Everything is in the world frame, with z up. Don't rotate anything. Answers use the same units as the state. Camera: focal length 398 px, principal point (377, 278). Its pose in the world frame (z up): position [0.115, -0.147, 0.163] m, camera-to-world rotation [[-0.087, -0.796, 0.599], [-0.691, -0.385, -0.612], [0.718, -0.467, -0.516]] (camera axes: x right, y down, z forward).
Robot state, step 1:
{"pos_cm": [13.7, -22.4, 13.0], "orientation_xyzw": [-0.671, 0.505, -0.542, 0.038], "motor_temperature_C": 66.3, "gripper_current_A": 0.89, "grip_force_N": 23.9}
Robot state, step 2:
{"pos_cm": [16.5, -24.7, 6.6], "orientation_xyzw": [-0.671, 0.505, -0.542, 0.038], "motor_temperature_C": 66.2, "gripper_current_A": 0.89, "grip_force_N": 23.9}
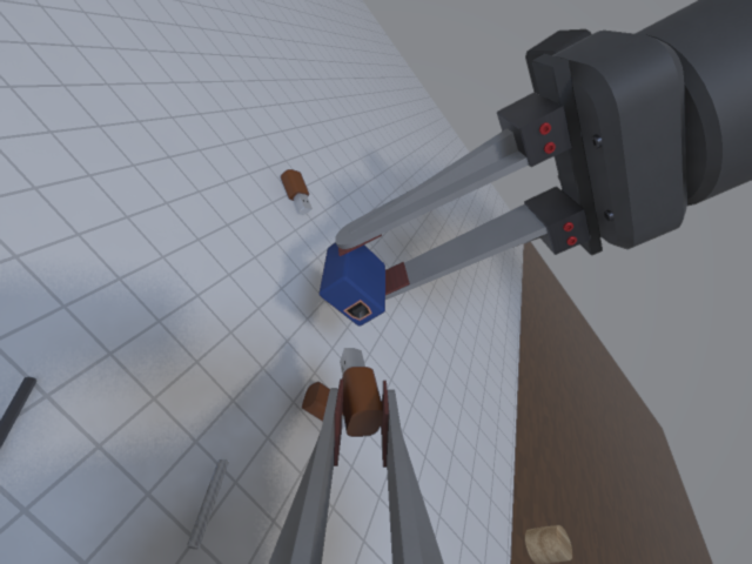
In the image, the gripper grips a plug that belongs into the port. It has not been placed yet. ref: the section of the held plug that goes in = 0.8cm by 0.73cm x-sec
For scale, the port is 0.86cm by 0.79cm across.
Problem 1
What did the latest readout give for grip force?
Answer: 23.9 N

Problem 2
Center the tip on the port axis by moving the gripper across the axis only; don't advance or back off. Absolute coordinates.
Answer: [16.5, -24.9, 6.7]
